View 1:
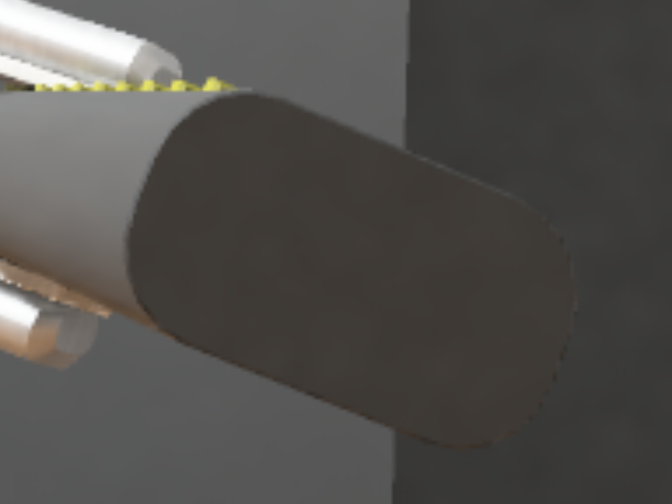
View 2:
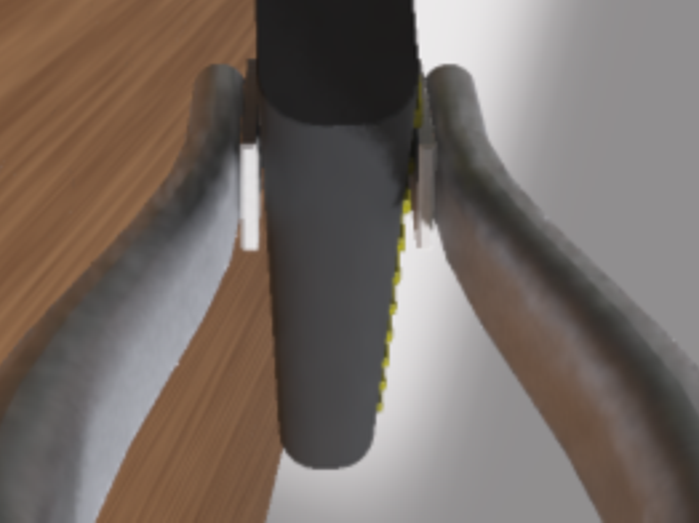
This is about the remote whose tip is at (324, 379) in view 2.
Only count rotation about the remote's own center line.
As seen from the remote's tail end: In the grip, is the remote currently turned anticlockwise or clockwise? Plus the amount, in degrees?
anticlockwise, 1.7 degrees
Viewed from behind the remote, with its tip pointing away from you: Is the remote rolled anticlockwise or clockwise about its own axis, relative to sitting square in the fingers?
anticlockwise
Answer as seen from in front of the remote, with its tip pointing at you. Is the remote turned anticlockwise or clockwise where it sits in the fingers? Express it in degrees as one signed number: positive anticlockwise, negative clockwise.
-1.7
